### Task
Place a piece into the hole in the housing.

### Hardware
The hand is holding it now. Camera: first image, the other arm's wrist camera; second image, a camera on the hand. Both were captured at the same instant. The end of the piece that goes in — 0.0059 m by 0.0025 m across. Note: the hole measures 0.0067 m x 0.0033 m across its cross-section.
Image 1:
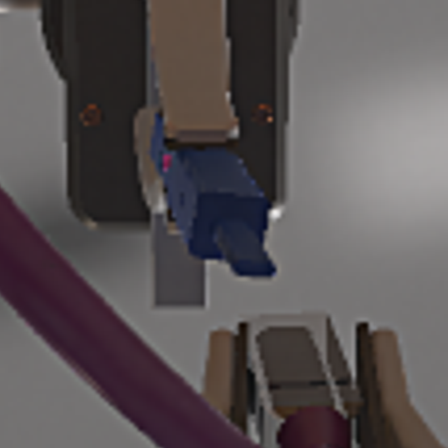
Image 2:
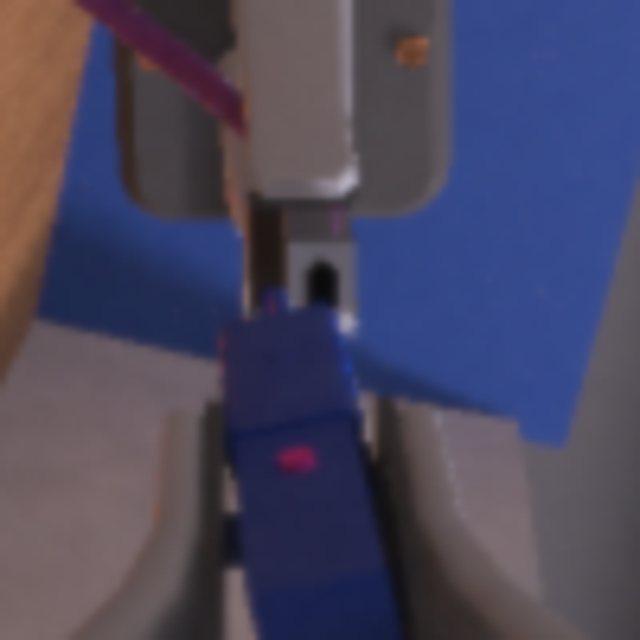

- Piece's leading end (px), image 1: (254, 269)
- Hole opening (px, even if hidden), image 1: (284, 338)
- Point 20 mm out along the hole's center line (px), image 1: (265, 275)
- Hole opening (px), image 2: (321, 290)
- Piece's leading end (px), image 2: (278, 315)
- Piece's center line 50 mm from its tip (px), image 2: (310, 523)
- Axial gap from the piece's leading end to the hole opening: 11.8 mm
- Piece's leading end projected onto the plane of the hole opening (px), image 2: (276, 270)
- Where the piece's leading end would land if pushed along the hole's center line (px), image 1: (264, 306)

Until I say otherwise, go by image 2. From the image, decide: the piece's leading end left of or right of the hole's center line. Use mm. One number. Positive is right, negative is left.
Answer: -4.3

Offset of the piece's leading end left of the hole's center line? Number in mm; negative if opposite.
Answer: 4.3

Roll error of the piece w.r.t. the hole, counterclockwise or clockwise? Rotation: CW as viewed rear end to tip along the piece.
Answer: Counterclockwise

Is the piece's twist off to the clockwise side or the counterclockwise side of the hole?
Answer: counterclockwise

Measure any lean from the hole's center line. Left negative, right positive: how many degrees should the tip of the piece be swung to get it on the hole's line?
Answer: 1.8°

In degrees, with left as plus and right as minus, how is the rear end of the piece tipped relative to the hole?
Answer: -1.8°

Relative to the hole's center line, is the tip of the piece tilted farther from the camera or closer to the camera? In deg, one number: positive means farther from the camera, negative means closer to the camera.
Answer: 5.7

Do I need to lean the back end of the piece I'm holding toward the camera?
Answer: No.

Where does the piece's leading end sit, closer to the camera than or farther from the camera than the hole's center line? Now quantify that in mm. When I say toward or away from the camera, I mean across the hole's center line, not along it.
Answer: Closer, 2.6 mm

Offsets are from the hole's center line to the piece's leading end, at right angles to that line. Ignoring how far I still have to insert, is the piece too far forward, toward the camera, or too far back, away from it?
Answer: It's too far forward.

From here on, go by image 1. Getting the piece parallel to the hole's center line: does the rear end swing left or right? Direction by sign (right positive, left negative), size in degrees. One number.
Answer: 6.0

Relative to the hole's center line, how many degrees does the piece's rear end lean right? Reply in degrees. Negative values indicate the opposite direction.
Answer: -6.0

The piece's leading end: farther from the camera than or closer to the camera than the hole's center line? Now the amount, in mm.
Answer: Closer, 4.8 mm

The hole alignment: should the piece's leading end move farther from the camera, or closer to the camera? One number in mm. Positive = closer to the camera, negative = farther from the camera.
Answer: -4.8
